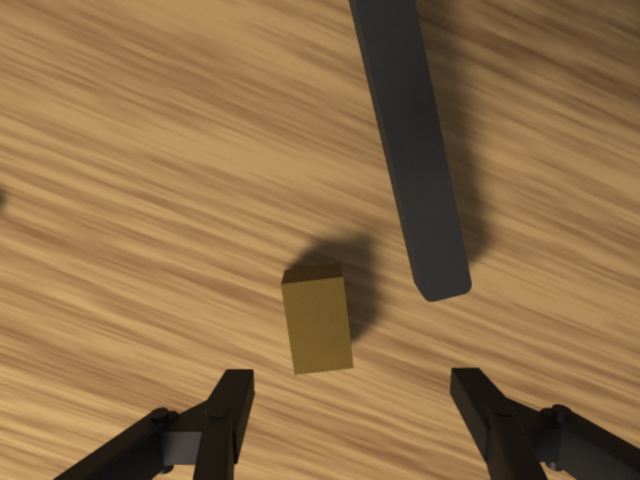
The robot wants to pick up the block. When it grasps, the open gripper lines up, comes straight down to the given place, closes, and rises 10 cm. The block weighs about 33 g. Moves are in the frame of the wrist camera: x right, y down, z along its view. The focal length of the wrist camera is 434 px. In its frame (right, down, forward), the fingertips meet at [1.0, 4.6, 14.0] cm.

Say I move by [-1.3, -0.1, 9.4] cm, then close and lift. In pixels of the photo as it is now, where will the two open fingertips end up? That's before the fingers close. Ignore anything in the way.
[256, 323] and [373, 322]

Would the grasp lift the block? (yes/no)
yes
